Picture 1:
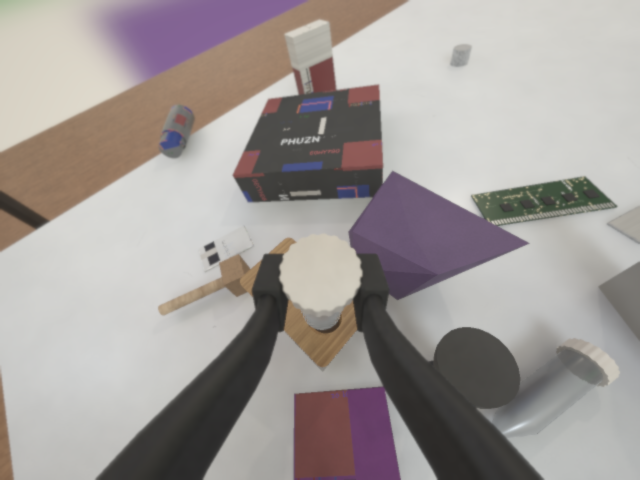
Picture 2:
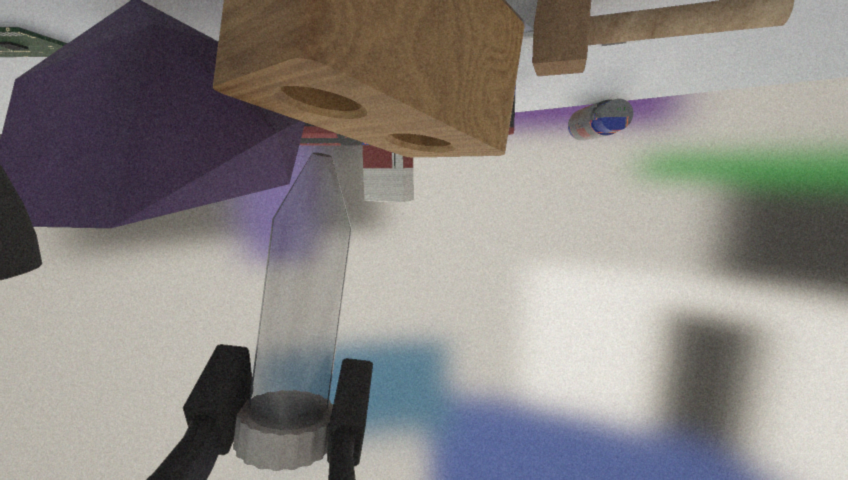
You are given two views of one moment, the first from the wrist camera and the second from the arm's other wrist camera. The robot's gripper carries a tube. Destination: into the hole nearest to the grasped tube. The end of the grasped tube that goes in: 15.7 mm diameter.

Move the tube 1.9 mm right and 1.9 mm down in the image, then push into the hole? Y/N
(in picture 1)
No. That move goes the wrong way. Shift the tube 1.9 mm right and 1.9 mm up in the image. Then guide it straight in.

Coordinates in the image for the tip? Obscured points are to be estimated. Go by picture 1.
(321, 315)

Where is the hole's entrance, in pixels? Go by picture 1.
(325, 315)

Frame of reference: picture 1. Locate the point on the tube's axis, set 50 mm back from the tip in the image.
(321, 281)

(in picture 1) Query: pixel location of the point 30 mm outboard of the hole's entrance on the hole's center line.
(326, 301)

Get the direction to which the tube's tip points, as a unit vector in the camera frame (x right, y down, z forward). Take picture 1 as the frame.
[0.01, 0.45, 0.89]

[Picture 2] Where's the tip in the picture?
(322, 154)

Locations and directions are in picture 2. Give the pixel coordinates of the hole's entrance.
(321, 104)

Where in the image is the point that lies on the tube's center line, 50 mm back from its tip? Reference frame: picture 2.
(290, 396)

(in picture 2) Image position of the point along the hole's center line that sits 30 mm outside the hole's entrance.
(301, 248)

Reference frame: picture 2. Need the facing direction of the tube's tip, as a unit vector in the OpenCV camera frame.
[0.14, -0.99, -0.03]

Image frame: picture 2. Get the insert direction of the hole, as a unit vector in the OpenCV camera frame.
[0.14, -0.99, -0.03]

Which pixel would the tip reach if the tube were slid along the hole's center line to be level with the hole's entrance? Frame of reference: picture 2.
(329, 102)

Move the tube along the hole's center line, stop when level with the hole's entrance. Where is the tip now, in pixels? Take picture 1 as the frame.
(321, 319)
